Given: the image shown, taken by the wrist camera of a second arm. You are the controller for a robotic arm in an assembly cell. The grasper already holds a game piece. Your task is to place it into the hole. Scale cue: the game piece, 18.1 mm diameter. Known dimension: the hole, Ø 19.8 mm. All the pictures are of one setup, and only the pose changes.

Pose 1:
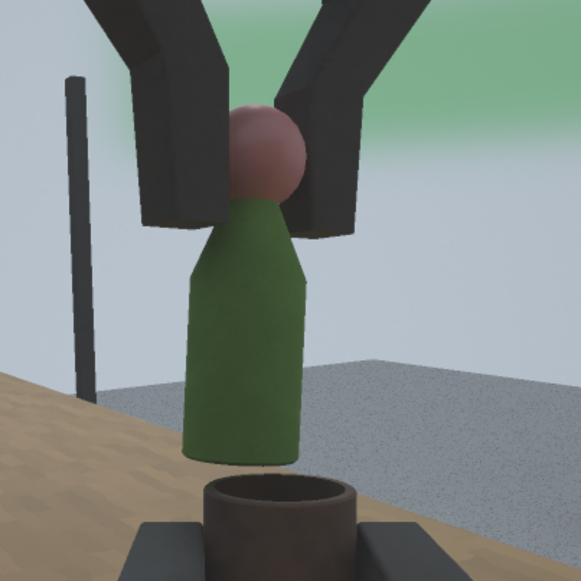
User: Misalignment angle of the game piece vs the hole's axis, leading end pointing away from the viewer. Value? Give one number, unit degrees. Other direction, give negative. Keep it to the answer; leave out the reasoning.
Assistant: -2.1

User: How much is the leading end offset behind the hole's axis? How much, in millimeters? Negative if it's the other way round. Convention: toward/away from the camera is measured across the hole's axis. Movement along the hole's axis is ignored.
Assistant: +3

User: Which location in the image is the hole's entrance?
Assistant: (279, 486)

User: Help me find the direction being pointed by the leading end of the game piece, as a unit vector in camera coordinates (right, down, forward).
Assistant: [-0.05, 1.00, 0.00]

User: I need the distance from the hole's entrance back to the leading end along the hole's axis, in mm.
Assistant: 4 mm

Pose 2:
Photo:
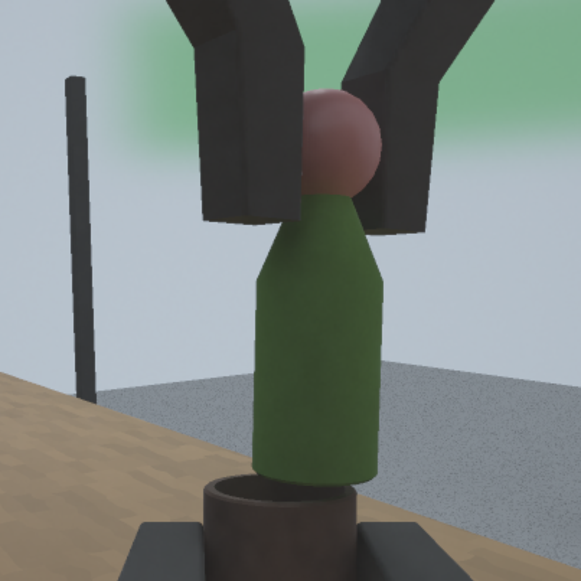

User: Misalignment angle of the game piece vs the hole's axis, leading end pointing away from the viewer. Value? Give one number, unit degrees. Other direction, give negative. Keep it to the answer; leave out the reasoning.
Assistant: +1.8

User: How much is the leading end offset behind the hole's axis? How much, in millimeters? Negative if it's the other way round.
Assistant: -4

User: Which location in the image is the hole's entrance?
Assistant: (279, 486)

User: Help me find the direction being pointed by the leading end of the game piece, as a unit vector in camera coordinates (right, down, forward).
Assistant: [-0.02, 1.00, 0.06]

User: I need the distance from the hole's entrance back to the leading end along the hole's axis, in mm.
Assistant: 3 mm

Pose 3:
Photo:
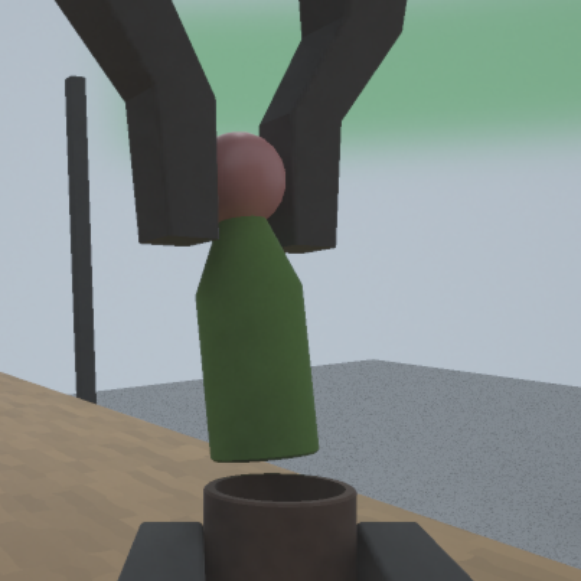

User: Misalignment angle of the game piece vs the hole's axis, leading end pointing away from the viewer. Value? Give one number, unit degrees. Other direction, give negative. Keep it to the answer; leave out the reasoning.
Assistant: -4.5

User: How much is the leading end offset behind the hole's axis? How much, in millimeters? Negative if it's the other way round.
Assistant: +12

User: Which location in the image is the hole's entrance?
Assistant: (279, 486)

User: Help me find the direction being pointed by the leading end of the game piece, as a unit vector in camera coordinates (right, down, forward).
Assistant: [0.09, 0.99, -0.06]

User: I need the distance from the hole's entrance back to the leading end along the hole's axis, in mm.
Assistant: 3 mm

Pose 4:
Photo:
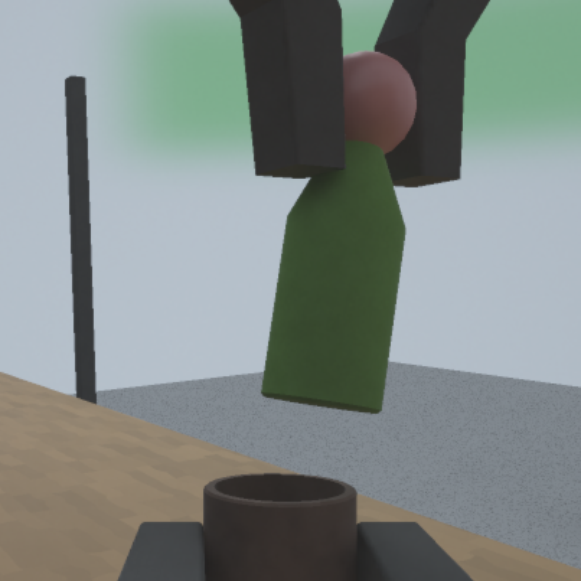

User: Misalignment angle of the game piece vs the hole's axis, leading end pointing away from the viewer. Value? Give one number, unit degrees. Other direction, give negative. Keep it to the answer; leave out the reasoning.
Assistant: -7.4

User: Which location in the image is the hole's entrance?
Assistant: (279, 486)

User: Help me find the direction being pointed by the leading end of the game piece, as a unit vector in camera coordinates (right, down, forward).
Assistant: [-0.15, 0.98, -0.08]

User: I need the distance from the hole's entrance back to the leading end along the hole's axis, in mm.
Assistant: 12 mm

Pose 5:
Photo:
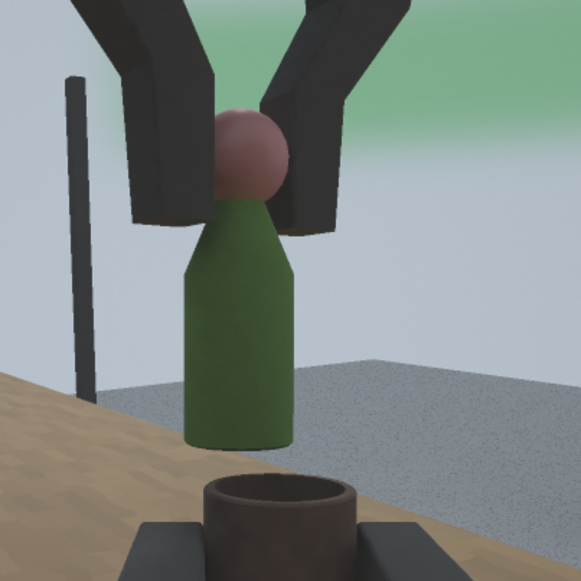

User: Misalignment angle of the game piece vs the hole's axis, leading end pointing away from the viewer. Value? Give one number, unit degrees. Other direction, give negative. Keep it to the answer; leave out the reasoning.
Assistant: 0.0

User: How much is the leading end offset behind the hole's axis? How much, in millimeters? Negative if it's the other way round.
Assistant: +11

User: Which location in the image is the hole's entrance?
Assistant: (279, 486)

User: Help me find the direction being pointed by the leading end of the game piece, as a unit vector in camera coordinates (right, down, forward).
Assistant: [0.00, 1.00, 0.03]

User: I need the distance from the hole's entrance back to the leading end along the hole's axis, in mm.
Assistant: 5 mm

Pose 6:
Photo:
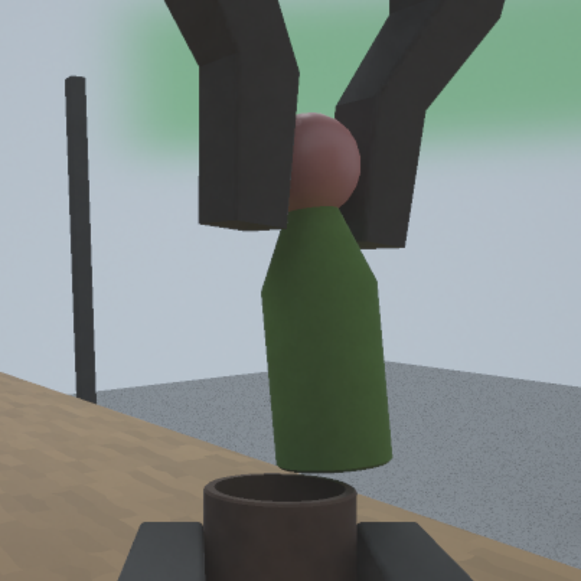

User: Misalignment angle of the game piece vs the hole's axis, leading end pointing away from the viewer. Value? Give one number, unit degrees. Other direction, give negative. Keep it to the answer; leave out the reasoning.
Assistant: -0.2

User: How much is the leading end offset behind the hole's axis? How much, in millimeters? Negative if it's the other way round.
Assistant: +6

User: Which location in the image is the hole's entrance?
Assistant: (279, 486)

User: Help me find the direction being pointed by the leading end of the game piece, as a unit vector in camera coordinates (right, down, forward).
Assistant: [0.09, 1.00, 0.01]

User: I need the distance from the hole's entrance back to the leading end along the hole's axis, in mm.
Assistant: 3 mm

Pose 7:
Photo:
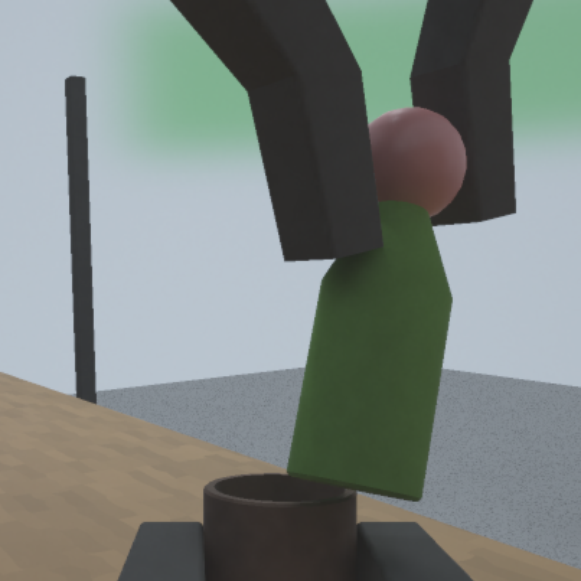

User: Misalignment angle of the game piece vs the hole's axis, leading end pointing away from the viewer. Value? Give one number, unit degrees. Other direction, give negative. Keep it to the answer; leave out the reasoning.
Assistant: -12.3

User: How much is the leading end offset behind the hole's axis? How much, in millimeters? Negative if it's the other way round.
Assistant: -12

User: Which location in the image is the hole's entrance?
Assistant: (279, 486)

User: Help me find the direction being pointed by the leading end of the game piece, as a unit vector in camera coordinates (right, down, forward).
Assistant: [-0.20, 0.97, -0.15]

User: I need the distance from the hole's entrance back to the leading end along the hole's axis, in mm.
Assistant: 2 mm

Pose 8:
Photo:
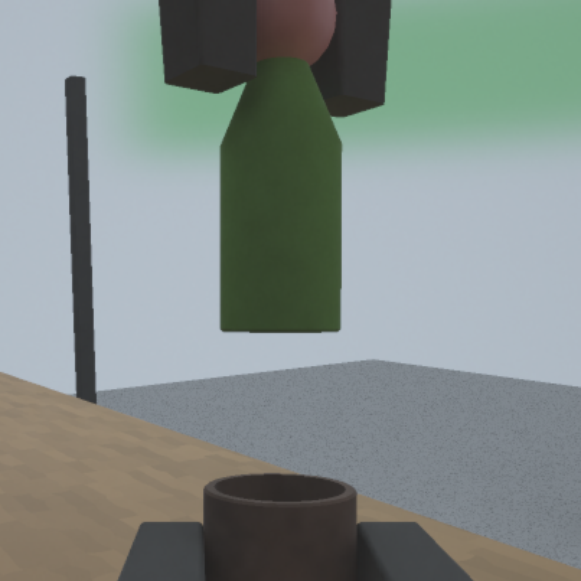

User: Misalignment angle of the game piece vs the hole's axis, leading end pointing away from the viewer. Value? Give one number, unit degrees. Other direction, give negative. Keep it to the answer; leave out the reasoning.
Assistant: 0.0

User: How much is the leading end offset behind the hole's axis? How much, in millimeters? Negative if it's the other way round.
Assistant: 0

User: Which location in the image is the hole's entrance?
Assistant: (279, 486)

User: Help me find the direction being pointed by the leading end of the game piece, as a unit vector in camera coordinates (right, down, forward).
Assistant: [0.00, 1.00, 0.03]

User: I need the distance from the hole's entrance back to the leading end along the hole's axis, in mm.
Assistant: 23 mm
